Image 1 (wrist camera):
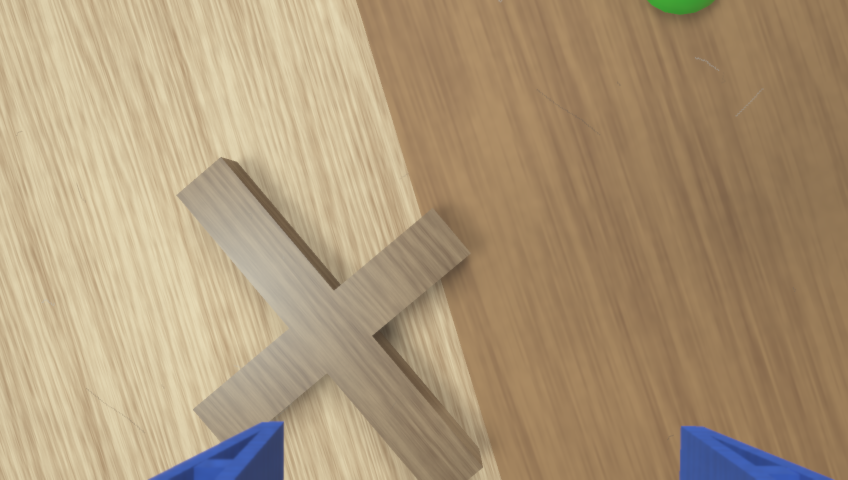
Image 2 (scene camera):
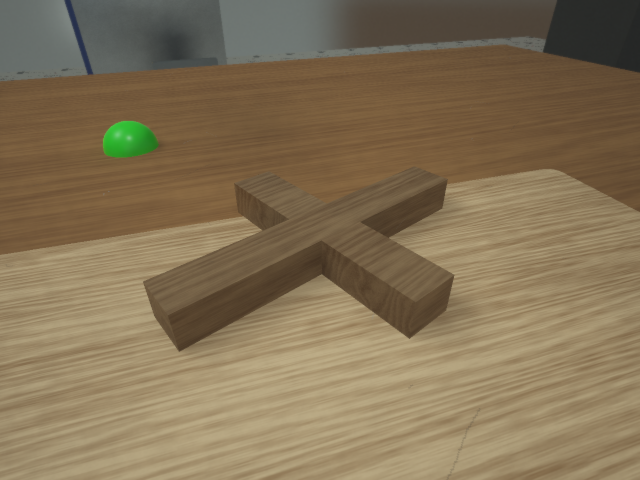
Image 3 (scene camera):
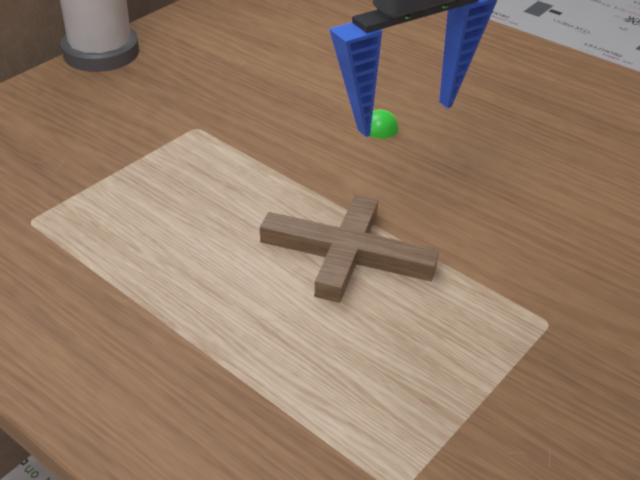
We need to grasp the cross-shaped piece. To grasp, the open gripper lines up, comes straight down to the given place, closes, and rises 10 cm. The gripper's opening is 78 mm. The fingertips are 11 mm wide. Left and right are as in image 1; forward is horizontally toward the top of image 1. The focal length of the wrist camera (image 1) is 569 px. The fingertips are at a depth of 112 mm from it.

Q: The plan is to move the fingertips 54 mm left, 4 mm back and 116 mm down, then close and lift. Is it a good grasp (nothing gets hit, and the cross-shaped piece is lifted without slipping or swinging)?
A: Yes.

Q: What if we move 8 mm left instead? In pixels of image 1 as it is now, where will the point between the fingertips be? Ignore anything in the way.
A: [438, 452]

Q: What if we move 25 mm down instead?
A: [472, 410]

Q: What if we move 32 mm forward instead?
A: [481, 291]

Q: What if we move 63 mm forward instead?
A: [482, 133]

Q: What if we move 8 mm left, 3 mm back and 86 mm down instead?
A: [436, 358]
